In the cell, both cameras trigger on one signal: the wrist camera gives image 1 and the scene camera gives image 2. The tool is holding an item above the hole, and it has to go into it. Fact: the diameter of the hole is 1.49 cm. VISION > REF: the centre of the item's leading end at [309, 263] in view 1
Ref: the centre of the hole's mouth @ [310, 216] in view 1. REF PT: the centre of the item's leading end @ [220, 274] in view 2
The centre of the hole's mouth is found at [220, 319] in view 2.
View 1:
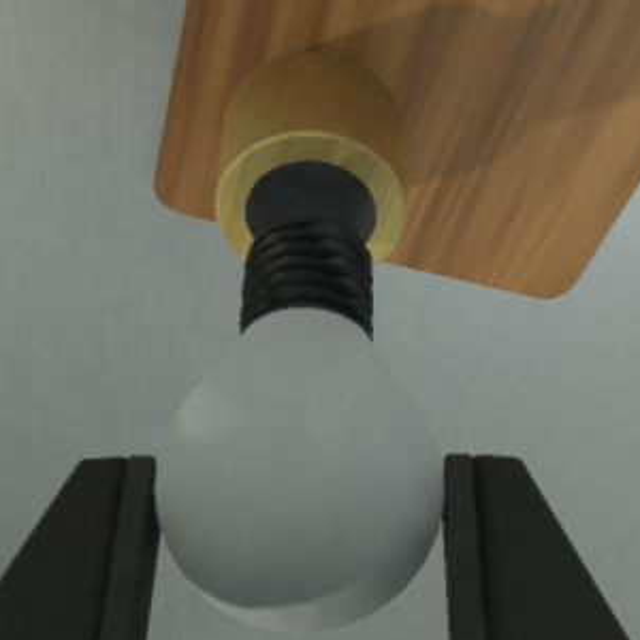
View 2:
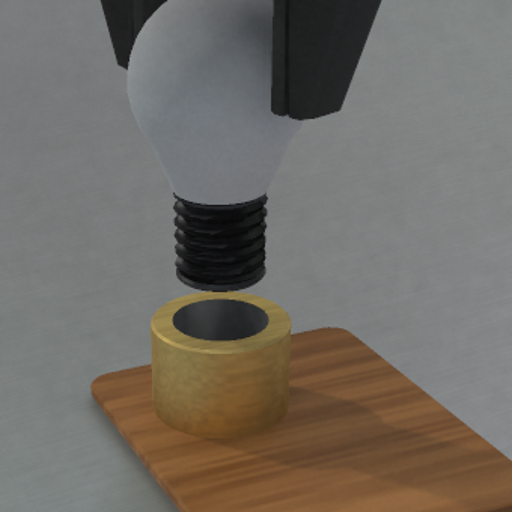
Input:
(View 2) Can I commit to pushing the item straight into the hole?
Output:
Yes. It's lined up and straight, so guide it straight in.
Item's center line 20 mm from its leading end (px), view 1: [303, 403]
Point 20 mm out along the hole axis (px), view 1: [305, 345]
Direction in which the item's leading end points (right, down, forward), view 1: [0.00, -0.82, 0.57]
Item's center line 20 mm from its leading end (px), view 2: [220, 148]
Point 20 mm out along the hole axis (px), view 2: [220, 197]
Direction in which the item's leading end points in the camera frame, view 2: [0.06, 0.88, 0.47]
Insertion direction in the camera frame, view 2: [0.05, 0.88, 0.46]
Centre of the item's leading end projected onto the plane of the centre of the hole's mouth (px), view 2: [220, 319]
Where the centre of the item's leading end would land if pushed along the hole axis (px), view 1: [310, 216]
